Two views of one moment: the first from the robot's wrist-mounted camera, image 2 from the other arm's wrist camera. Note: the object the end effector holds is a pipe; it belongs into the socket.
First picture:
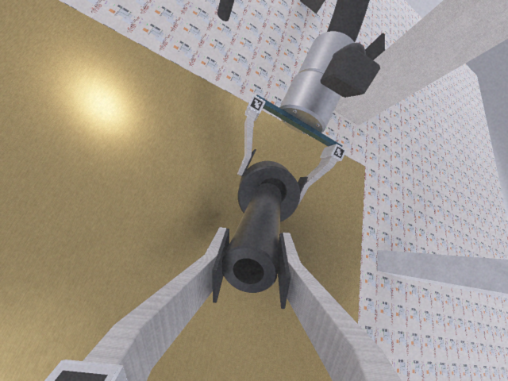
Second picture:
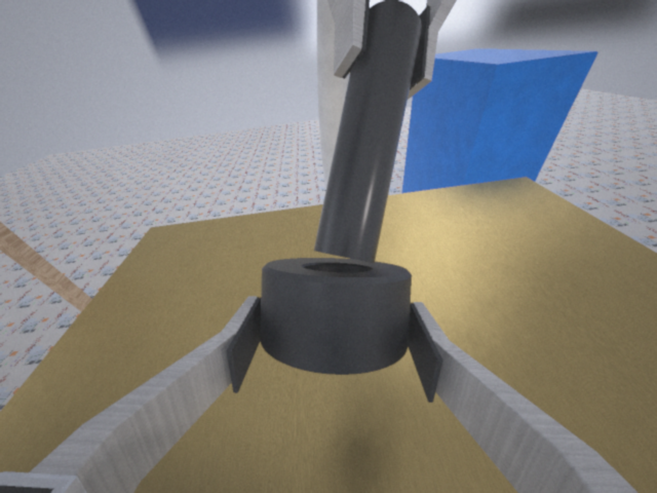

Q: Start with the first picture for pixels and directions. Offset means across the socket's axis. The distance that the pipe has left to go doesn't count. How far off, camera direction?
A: 1.4 mm too far from the camera.

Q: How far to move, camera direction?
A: 1.4 mm toward the camera.

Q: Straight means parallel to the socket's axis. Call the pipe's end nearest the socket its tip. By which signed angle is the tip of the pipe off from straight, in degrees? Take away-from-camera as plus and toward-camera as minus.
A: +3°

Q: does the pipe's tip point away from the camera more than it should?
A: yes

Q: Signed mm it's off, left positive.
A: 6.2 mm

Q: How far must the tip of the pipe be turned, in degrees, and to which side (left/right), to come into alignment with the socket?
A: 10 degrees, left

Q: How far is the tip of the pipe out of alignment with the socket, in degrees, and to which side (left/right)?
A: 10 degrees, right
